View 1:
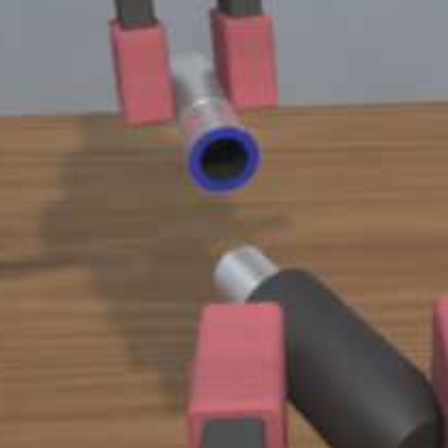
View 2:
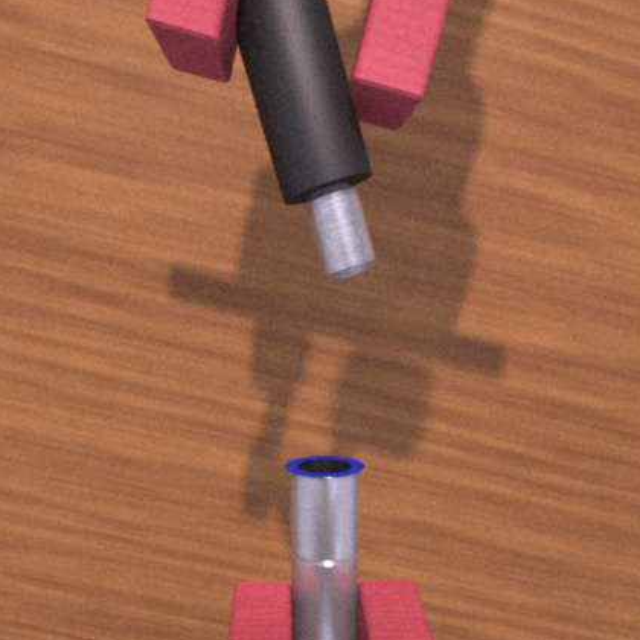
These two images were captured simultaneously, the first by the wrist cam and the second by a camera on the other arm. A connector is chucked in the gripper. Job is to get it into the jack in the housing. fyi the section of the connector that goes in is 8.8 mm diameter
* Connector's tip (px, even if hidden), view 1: (235, 267)
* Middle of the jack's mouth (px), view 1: (224, 159)
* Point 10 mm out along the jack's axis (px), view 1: (235, 183)
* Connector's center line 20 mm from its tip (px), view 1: (302, 335)
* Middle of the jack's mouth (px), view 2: (324, 466)
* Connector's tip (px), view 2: (352, 275)
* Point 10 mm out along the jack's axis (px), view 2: (324, 408)
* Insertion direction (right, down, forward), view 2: [0.01, 0.97, 0.23]
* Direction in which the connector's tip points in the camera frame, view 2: [0.29, 0.93, 0.20]
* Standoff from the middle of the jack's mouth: 31.7 mm
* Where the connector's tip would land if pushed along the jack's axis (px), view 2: (350, 461)
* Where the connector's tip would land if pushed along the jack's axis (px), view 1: (200, 177)

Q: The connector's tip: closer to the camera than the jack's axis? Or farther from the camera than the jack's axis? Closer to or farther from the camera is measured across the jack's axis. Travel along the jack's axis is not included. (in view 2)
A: Farther

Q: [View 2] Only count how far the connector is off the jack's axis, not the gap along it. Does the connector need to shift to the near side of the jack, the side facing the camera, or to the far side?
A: near

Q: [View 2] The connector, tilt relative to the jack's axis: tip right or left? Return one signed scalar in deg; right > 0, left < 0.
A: 16

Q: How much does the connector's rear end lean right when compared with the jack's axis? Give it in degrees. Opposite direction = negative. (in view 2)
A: -16

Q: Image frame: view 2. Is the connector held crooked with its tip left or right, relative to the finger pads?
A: Right

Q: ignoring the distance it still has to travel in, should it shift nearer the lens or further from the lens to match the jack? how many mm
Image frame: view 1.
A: nearer the lens, 1.5 mm

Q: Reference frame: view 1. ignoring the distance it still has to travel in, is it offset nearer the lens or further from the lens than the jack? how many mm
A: further from the lens, 1.5 mm
